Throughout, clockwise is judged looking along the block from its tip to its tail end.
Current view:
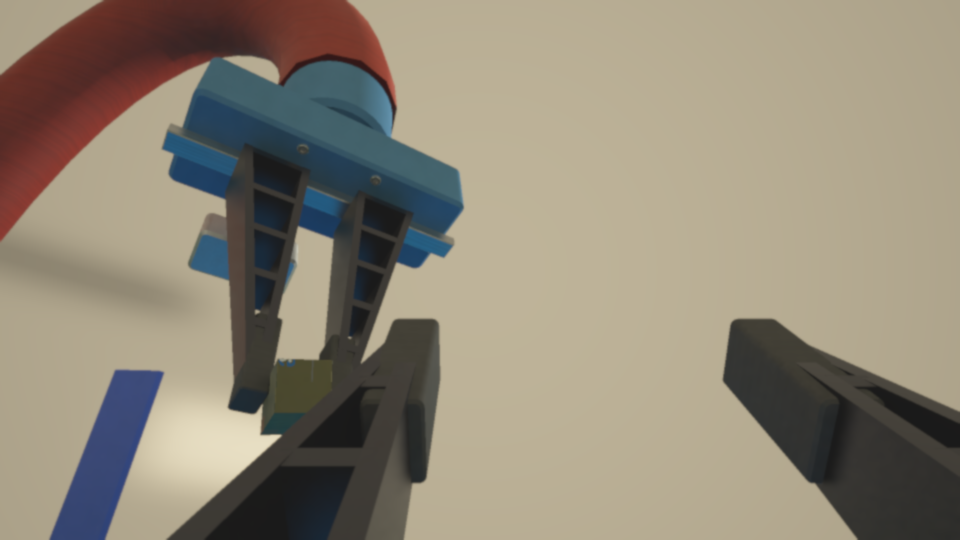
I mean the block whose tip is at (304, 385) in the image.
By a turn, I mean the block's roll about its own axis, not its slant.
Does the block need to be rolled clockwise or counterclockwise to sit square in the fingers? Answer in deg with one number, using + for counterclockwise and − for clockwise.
-11

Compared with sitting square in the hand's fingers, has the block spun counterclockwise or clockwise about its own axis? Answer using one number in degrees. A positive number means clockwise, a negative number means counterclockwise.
-11
